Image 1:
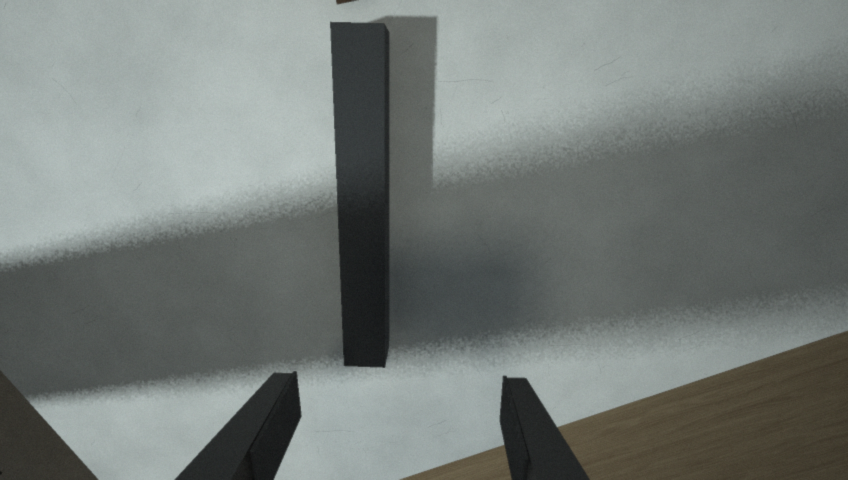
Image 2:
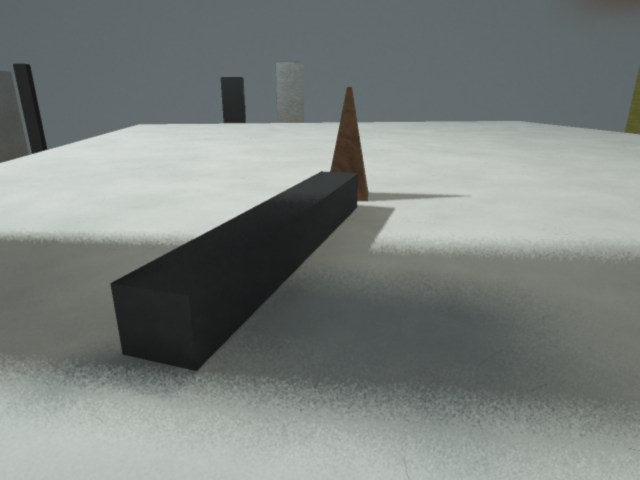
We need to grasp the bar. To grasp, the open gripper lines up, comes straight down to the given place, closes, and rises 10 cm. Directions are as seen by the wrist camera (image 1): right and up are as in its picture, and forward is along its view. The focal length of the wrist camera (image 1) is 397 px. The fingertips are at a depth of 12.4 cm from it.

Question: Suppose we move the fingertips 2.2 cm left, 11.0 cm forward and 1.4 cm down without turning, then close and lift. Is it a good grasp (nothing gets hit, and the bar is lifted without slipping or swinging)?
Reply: Yes.

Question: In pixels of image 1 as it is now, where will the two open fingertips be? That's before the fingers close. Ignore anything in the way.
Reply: (321, 345) and (427, 347)

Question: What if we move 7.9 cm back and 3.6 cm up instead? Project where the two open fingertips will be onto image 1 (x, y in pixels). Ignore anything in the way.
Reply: (86, 345) and (636, 356)

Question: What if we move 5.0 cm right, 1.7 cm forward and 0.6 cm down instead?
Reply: (455, 392) and (634, 396)

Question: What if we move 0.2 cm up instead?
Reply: (299, 387) and (500, 391)
